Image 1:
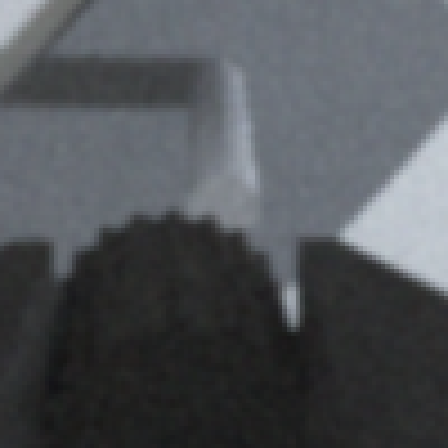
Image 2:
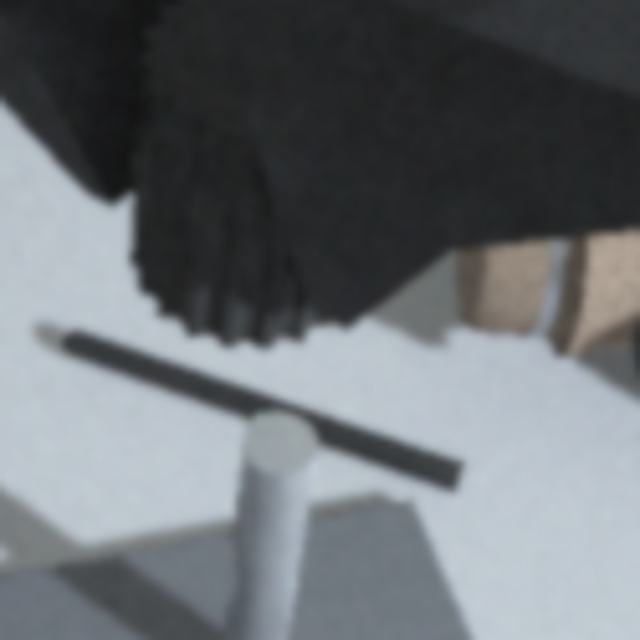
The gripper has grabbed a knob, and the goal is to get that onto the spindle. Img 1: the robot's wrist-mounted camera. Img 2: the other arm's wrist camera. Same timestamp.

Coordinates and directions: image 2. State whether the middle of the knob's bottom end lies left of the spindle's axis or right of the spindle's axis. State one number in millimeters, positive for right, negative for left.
-5
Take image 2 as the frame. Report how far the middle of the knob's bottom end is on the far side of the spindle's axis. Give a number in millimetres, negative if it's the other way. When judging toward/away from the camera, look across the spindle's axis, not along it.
1
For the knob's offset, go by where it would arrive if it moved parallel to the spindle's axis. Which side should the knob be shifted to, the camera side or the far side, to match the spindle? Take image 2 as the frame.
The camera side, 1 mm.
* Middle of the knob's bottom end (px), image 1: [169, 309]
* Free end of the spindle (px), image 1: [223, 207]
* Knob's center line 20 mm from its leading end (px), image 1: [178, 425]
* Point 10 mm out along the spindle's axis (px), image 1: [226, 245]
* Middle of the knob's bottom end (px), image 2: [242, 260]
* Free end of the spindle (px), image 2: [279, 443]
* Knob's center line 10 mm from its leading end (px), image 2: [254, 174]
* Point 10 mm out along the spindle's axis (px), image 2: [288, 374]
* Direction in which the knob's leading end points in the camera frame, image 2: [0.01, 0.71, 0.71]
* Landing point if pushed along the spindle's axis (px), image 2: [228, 423]
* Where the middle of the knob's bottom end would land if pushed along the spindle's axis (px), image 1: [171, 216]
